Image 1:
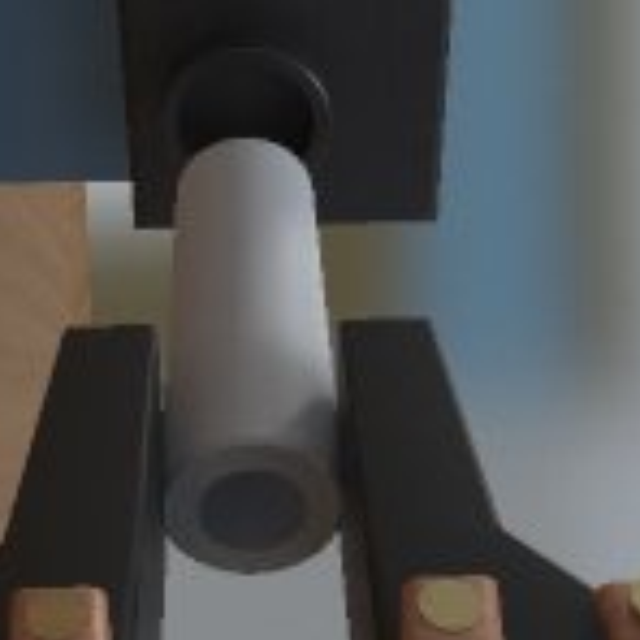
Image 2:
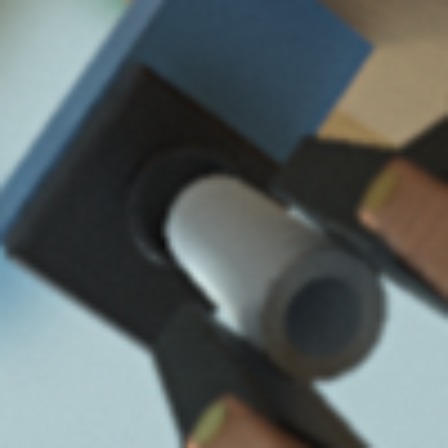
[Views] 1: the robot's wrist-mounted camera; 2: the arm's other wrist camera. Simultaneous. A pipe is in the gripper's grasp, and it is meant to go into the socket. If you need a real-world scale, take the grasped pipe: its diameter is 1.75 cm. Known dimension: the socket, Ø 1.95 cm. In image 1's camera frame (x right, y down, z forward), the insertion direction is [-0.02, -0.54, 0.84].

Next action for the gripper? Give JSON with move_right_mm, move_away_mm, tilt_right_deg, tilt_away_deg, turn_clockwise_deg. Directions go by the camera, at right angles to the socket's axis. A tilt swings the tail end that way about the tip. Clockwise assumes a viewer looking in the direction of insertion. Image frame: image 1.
{"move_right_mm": 0.4, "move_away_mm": 0.3, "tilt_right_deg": 0, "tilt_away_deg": 0, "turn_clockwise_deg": 0}
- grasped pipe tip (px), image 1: (244, 198)
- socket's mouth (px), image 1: (245, 127)
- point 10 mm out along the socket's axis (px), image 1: (246, 162)
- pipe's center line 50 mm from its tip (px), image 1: (251, 465)
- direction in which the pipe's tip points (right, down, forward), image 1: [-0.02, -0.54, 0.84]
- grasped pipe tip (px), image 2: (217, 227)
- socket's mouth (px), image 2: (191, 208)
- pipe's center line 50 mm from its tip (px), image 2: (308, 303)
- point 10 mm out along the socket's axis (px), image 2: (202, 217)
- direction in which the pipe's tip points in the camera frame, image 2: [0.00, -0.15, 0.99]
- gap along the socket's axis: 19.8 mm
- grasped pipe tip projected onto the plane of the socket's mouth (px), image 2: (193, 207)
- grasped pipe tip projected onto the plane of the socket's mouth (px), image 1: (243, 125)
